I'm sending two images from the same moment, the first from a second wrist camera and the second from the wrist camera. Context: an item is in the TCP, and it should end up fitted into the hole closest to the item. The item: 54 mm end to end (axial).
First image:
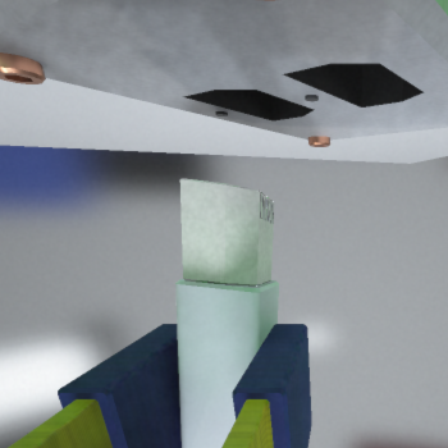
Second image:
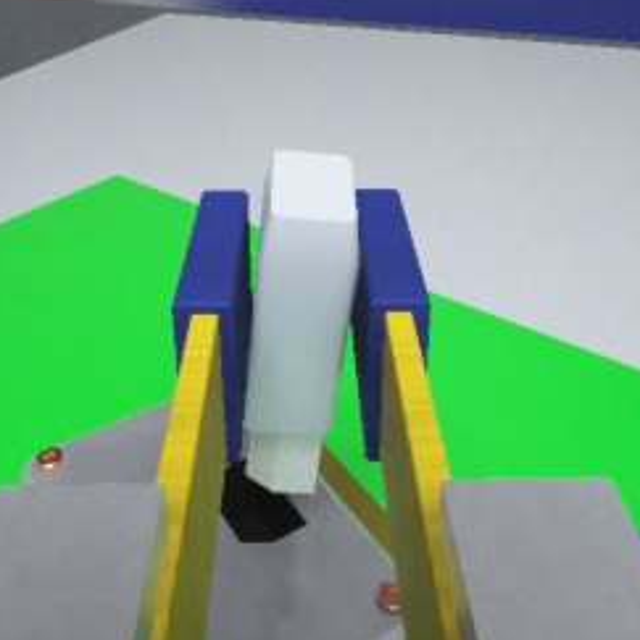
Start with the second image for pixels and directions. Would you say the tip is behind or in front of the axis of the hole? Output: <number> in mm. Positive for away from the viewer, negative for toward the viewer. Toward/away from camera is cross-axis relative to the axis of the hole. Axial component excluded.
0
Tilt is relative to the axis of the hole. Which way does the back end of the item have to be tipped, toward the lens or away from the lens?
Away from the lens
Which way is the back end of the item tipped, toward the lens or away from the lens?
Toward the lens
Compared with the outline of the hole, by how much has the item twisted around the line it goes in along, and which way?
Clockwise, 32°.
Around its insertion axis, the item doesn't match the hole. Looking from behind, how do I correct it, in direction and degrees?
Counter-clockwise by 32°
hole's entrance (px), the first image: (259, 105)
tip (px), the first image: (235, 192)
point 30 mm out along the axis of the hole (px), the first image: (274, 296)
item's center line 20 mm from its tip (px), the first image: (234, 308)
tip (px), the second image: (280, 445)
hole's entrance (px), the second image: (251, 501)
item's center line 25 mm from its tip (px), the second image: (294, 337)
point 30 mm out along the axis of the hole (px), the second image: (245, 365)
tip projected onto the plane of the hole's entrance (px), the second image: (281, 498)
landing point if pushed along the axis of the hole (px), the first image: (225, 106)
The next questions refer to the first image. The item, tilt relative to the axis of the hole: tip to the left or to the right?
right
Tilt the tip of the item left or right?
Left
